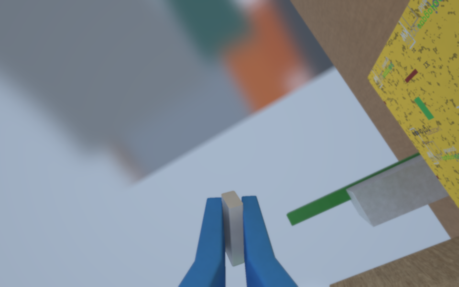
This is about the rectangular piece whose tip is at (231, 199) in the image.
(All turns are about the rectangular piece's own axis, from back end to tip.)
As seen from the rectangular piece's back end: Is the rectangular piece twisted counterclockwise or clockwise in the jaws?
clockwise
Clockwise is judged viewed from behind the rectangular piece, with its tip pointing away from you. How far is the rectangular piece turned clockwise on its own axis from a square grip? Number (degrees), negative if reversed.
+19
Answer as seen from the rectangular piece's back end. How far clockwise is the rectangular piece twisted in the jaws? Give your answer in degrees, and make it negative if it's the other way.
+19
